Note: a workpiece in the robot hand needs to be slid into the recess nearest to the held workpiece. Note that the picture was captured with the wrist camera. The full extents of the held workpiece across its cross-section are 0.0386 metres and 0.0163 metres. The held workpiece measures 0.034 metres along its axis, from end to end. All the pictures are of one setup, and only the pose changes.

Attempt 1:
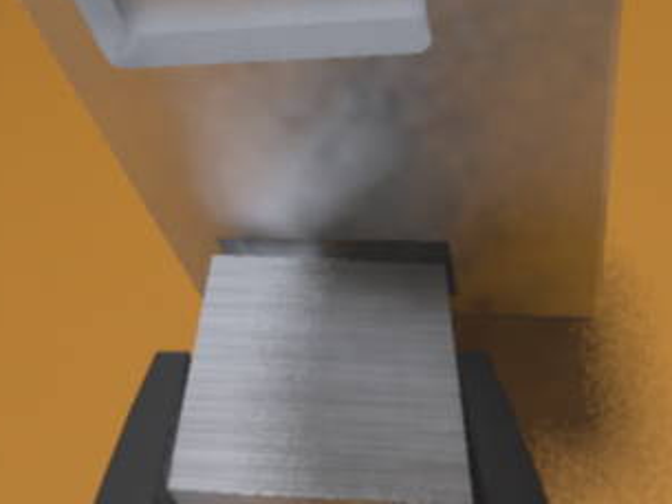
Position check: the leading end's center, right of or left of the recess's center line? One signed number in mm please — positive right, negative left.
-1.3
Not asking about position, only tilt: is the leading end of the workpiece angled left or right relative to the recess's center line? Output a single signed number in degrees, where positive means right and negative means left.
-5
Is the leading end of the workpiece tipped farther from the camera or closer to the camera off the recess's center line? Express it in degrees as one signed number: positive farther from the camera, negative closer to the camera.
6
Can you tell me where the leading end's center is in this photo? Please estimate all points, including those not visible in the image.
(327, 288)
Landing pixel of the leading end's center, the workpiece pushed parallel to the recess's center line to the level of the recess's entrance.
(329, 273)

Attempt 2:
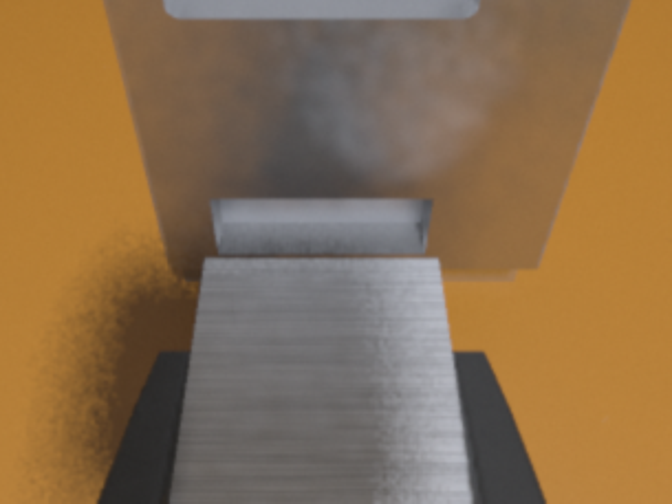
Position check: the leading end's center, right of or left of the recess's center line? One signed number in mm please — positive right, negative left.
0.0
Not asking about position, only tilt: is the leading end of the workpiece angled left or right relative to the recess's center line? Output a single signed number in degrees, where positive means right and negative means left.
0
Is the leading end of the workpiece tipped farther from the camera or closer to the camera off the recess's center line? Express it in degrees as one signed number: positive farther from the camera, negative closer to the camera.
0
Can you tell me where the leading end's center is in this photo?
(321, 284)
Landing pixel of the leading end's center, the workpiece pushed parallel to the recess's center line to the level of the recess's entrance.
(321, 227)

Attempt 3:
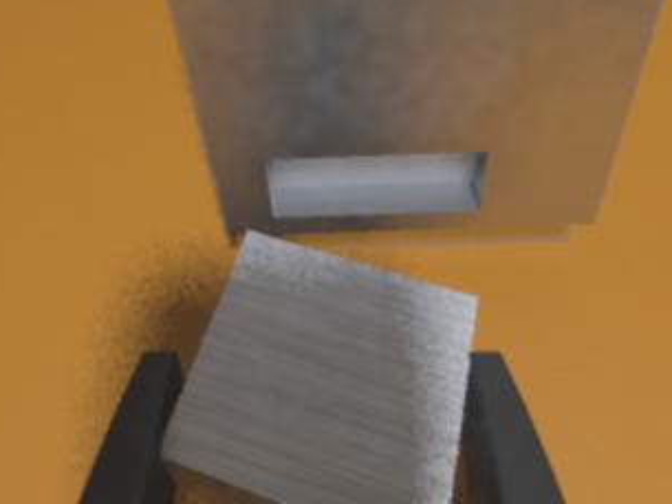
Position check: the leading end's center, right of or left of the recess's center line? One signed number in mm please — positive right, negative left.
-4.4
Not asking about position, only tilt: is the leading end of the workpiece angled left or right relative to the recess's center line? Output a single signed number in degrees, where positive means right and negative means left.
17
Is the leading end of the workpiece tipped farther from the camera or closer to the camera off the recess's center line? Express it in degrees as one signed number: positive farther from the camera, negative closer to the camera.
-4
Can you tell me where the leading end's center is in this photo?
(357, 284)
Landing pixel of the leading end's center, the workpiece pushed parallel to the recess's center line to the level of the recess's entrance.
(353, 200)

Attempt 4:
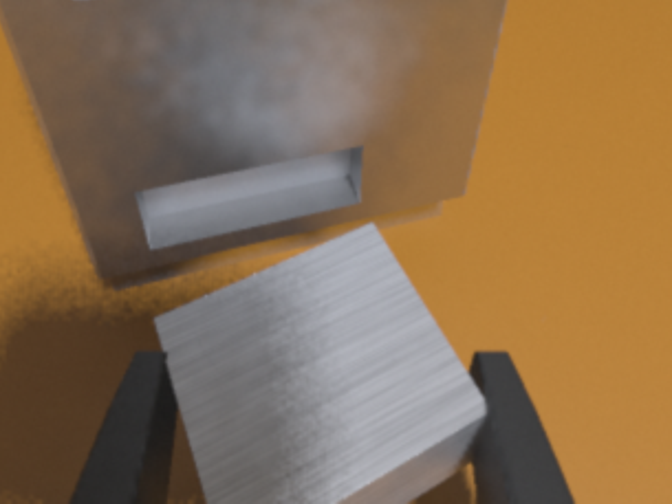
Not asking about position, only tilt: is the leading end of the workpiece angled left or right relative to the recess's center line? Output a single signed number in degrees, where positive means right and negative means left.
-12
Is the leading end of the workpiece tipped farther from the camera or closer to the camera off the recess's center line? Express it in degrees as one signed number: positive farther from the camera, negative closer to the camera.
2
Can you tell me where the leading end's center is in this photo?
(272, 294)
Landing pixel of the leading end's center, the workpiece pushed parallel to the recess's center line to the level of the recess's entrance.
(257, 221)

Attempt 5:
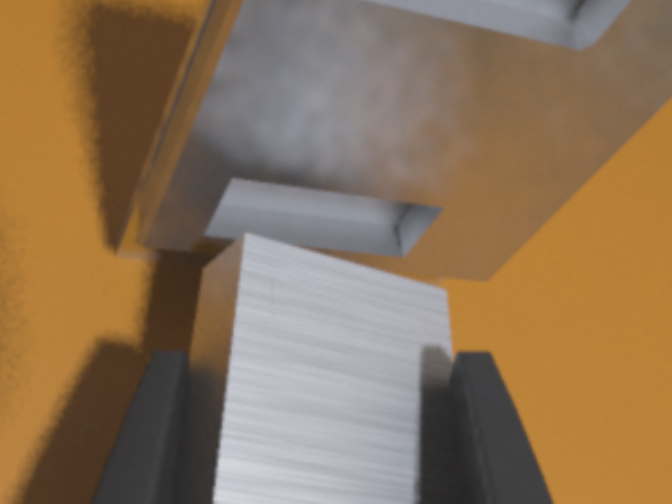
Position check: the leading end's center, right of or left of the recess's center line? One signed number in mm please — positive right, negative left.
-1.0
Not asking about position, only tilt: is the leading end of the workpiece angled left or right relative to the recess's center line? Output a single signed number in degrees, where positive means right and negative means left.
8
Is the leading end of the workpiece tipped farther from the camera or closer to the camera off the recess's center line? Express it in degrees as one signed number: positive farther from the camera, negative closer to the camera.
-5
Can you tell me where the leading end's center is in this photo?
(326, 279)
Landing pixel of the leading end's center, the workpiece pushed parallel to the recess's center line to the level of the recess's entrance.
(320, 228)

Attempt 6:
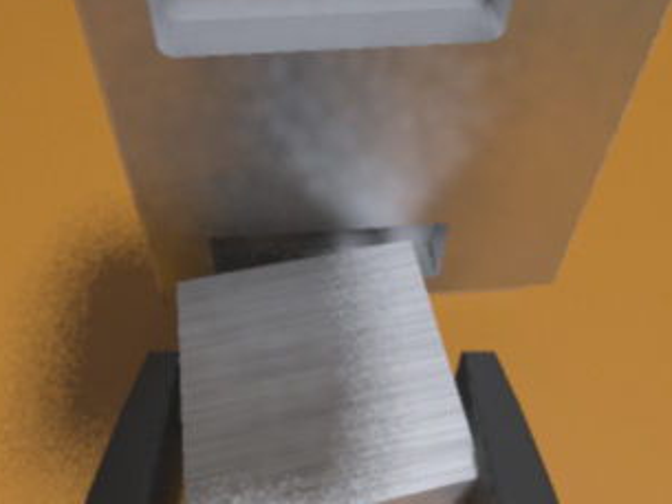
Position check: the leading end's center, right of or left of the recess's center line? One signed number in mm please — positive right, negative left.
-5.9
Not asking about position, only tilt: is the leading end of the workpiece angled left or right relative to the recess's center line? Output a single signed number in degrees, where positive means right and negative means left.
-7
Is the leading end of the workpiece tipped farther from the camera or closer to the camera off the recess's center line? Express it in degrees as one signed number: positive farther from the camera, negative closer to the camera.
-3
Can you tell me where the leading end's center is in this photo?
(297, 282)
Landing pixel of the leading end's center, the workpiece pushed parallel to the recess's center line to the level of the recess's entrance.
(296, 266)

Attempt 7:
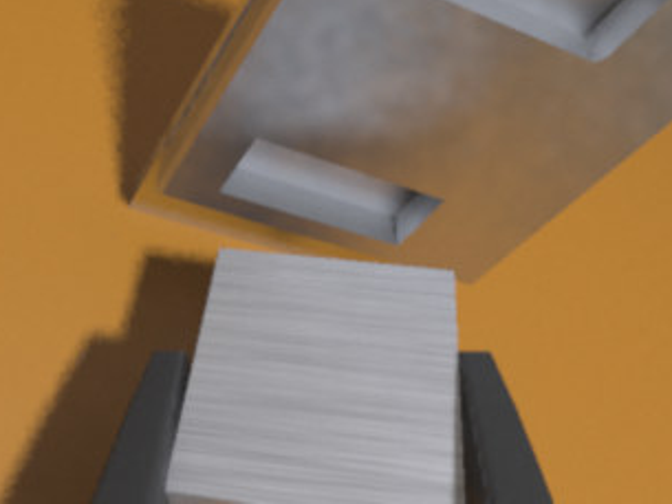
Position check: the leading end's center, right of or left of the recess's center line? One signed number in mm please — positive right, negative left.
0.1
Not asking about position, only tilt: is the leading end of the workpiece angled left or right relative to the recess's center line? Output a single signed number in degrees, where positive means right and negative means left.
6
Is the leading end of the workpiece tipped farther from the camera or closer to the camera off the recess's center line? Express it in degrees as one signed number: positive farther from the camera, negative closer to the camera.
-3
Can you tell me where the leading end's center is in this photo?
(334, 282)
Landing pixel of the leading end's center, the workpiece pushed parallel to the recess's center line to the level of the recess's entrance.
(333, 195)

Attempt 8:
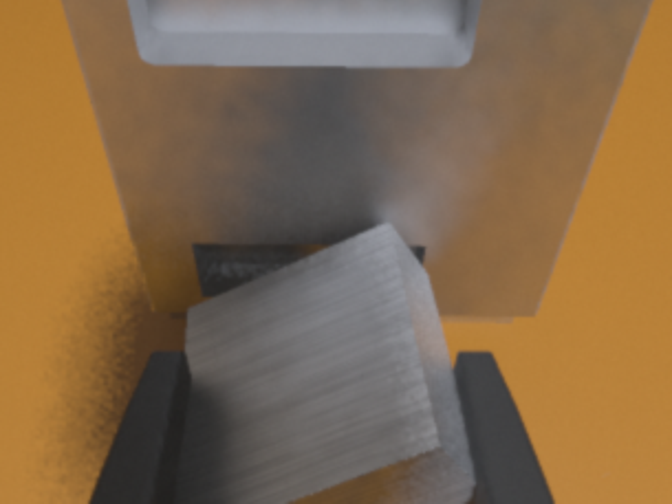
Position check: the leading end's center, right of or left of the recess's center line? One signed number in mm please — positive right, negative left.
0.0
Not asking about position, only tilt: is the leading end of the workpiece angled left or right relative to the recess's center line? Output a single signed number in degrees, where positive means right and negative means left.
-6
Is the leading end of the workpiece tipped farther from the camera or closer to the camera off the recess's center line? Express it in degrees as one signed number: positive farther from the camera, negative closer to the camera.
6
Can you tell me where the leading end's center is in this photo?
(308, 290)
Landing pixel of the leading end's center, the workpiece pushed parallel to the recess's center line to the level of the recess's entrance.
(309, 272)
